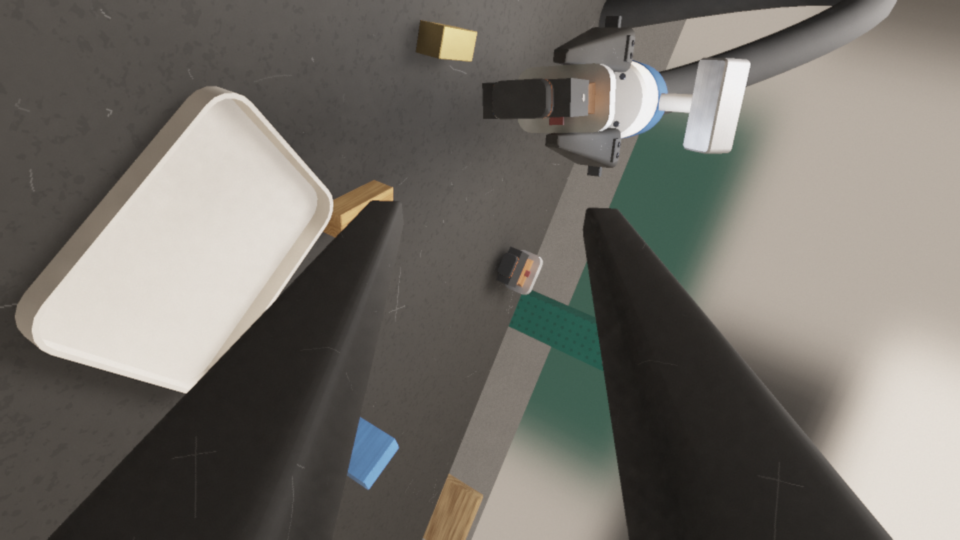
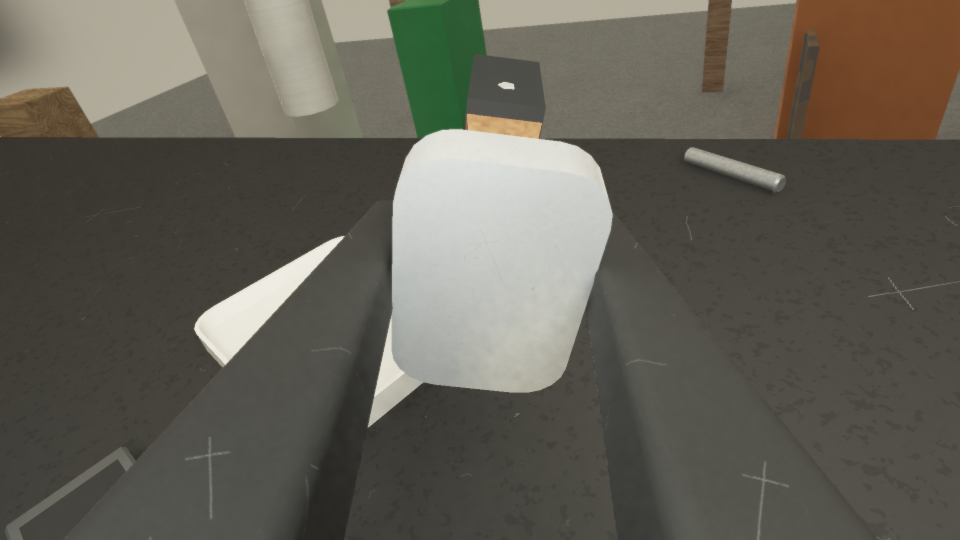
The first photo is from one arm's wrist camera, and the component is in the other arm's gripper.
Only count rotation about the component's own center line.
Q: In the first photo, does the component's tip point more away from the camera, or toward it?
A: toward
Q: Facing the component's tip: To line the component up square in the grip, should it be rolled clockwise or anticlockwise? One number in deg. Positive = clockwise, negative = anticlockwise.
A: 5
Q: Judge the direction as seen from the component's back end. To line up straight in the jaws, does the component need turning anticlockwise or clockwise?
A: anticlockwise
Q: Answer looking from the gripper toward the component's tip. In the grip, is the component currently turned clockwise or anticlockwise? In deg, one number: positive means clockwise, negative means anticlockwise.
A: 5
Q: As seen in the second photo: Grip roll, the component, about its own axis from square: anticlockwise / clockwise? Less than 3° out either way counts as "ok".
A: clockwise
